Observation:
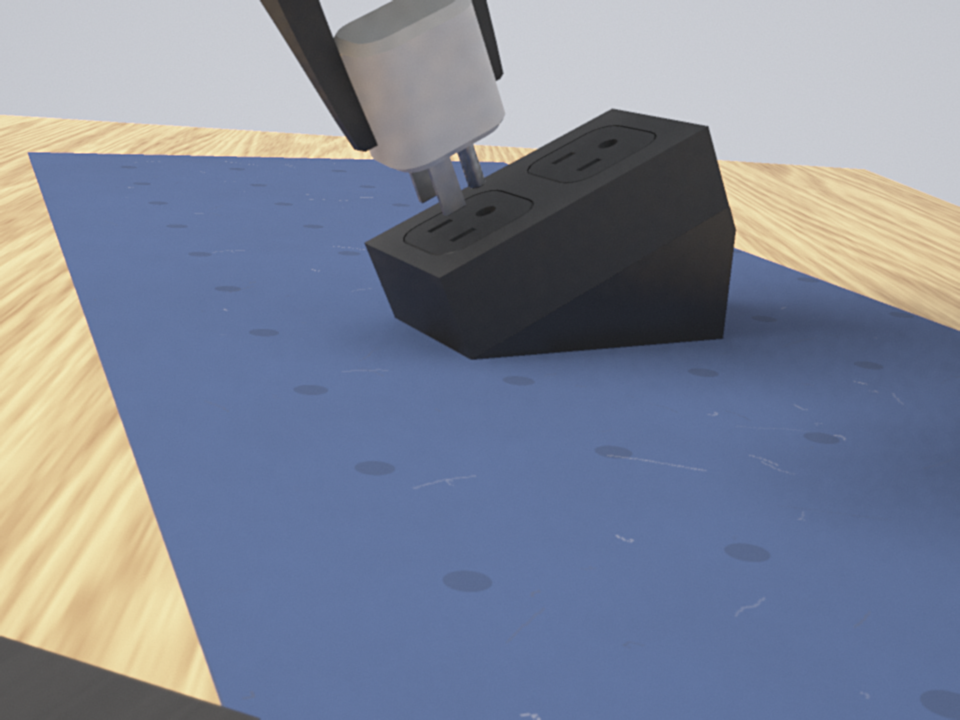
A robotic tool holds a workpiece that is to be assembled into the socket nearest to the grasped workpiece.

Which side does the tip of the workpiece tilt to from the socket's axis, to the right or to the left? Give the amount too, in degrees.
1° left
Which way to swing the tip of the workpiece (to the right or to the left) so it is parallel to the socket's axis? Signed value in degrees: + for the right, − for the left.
1
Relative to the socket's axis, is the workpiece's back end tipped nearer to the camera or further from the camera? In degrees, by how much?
6° nearer
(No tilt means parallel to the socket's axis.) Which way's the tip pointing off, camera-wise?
Away from the camera.
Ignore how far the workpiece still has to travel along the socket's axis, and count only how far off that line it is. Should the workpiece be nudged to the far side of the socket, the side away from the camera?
No
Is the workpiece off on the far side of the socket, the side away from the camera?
Yes
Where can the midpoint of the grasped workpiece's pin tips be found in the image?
(458, 195)
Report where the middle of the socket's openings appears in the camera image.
(467, 221)
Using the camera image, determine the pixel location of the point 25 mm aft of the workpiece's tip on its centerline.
(429, 109)
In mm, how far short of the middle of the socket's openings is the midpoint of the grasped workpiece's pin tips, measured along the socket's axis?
6.9 mm
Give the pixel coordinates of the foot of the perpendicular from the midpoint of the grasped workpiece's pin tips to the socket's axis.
(458, 197)
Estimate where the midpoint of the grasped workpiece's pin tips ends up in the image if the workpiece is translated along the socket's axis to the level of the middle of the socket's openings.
(467, 218)
